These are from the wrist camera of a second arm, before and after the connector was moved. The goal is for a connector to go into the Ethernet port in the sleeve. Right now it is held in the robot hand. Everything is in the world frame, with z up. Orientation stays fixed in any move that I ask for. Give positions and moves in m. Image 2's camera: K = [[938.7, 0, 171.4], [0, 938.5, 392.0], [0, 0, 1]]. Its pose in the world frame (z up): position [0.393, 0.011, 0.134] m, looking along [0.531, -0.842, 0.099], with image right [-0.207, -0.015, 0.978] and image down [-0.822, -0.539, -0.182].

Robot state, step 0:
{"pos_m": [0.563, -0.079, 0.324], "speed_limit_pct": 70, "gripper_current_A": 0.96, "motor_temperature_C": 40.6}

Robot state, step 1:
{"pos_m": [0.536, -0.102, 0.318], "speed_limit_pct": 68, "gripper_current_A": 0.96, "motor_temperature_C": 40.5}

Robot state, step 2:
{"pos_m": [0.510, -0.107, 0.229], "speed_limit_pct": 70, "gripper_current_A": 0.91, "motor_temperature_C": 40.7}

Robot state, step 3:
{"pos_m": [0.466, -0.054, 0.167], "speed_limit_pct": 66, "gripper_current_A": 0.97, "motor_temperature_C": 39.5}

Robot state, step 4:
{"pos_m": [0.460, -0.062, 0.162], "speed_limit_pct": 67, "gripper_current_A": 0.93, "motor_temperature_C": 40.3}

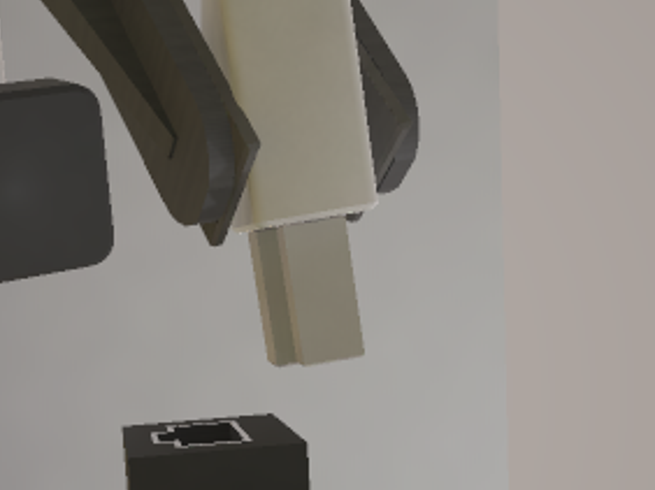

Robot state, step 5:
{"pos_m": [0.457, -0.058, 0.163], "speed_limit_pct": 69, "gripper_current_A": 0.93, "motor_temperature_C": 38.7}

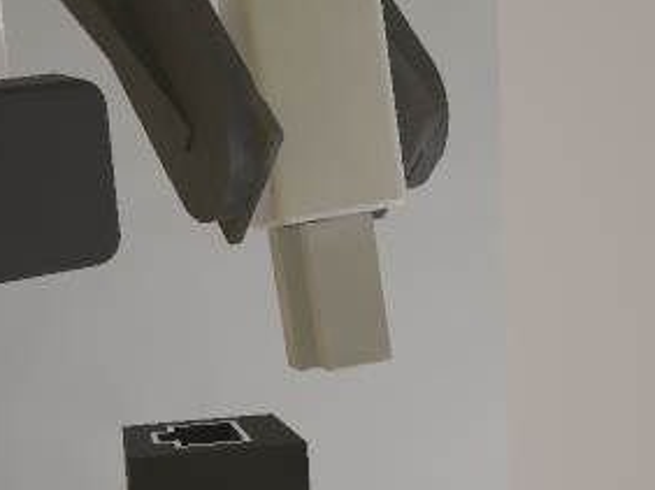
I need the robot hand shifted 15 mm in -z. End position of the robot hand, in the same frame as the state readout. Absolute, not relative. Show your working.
Now at [0.457, -0.058, 0.163]
Move by [0.000, 0.000, -0.015]
x: 0.457 + 0.000 = 0.457
y: -0.058 + 0.000 = -0.058
z: 0.163 - 0.015 = 0.148
Answer: [0.457, -0.058, 0.148]
